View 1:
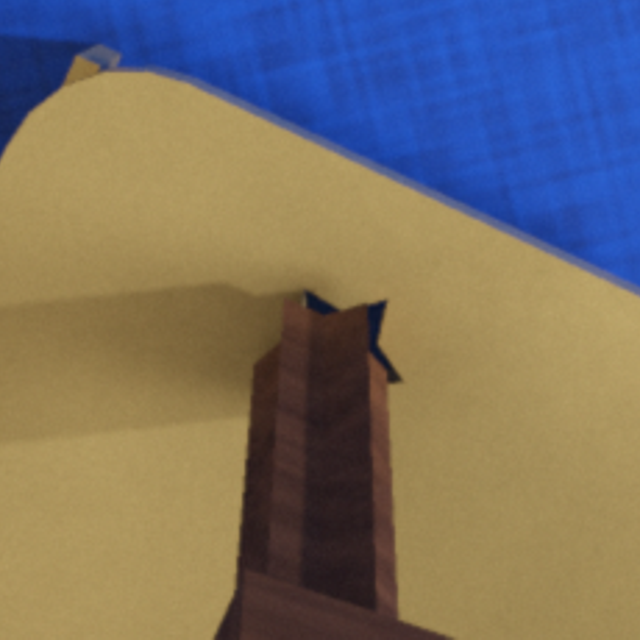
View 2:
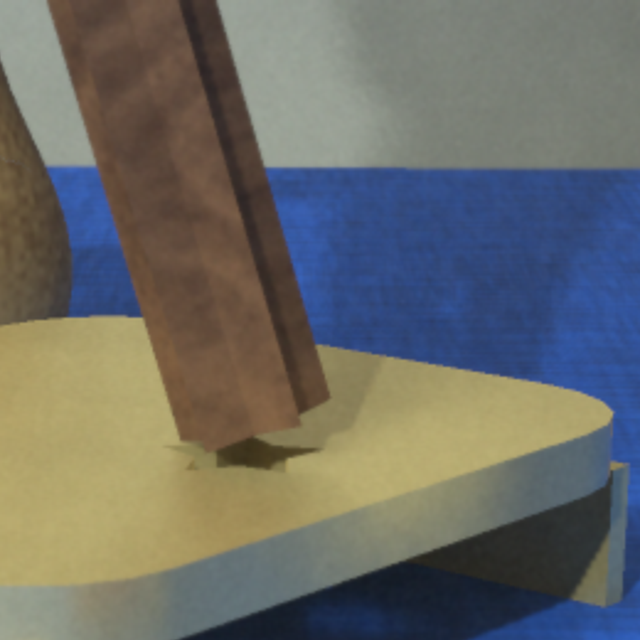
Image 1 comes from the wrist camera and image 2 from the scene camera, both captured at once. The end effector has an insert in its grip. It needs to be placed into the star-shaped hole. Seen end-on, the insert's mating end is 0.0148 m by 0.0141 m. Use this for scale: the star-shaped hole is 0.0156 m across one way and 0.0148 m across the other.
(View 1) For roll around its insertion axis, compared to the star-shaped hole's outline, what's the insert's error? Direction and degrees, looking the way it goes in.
Counterclockwise 3°
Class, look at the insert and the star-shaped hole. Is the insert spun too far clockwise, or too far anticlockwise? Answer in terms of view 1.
anticlockwise
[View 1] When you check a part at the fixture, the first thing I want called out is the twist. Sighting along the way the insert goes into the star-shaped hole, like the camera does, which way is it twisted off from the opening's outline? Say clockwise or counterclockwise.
counterclockwise
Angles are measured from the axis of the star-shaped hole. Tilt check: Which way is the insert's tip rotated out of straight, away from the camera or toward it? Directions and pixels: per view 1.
The tip is rotated 16° toward the camera.
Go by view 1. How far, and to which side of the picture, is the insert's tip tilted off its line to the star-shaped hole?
5° to the left
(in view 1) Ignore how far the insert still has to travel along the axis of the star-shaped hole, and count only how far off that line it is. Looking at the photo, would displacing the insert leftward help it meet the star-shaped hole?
No
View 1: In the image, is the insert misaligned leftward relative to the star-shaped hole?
Yes
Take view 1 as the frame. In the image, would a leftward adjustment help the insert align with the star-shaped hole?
No
